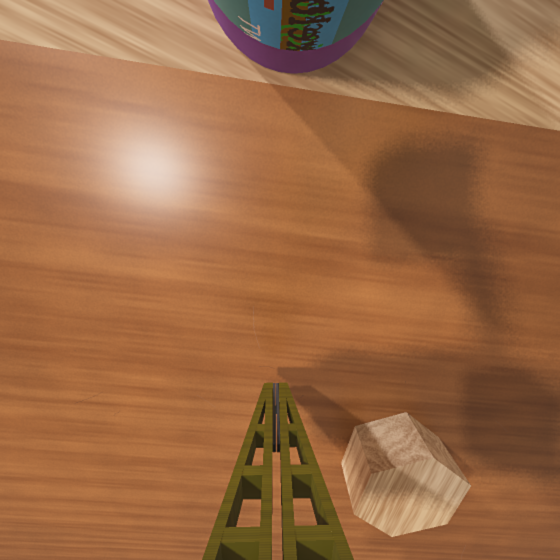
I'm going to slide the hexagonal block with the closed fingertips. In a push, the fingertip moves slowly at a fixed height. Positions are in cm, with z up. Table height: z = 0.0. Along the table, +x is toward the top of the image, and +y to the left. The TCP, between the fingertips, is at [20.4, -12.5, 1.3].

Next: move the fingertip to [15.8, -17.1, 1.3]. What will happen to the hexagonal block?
It slides along with almost no turn.
